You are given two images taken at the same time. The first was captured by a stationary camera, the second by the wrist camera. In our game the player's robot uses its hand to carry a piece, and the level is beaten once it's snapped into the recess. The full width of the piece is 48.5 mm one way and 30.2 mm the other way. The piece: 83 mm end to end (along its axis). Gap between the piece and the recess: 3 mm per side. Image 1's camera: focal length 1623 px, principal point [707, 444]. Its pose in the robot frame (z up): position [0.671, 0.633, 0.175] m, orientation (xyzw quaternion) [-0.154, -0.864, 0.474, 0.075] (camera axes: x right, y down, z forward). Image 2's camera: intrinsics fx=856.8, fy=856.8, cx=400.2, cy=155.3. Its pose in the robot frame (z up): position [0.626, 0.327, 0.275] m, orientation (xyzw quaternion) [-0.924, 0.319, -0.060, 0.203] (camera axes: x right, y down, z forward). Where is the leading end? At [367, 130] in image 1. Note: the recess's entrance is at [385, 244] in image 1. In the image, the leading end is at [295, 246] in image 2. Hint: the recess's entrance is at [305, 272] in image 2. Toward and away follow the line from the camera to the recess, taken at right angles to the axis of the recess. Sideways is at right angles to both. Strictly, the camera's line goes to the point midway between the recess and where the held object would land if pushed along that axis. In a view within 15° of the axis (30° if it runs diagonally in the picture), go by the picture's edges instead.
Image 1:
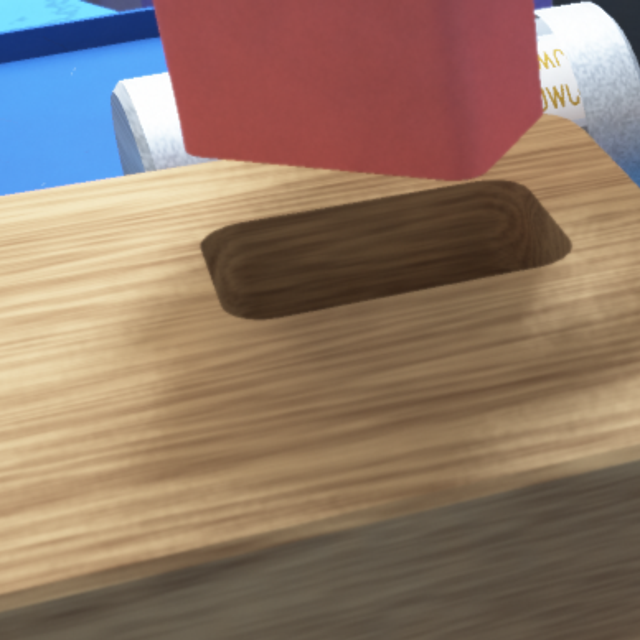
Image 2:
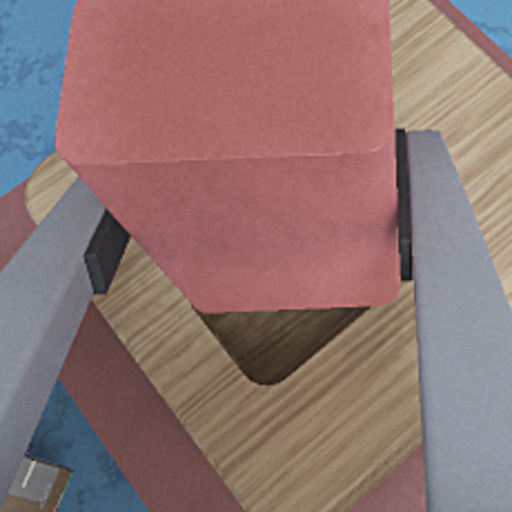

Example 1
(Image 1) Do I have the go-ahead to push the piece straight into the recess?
No. Turn the piece 39° counterclockwise, as seen from its top. Then slide it straight in.
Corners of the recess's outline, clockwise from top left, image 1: [194, 230], [516, 174], [585, 258], [228, 327]
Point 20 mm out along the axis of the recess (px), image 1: [369, 124]
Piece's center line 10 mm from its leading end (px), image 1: [357, 67]
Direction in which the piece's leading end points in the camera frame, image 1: [0.03, 0.84, 0.54]
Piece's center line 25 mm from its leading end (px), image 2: [281, 207]
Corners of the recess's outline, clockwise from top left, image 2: [177, 288], [342, 159], [431, 256], [262, 398]
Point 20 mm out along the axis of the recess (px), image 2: [294, 247]
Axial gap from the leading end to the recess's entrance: 1.93 cm
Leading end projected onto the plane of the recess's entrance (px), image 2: [305, 270]
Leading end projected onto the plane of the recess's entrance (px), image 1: [383, 245]
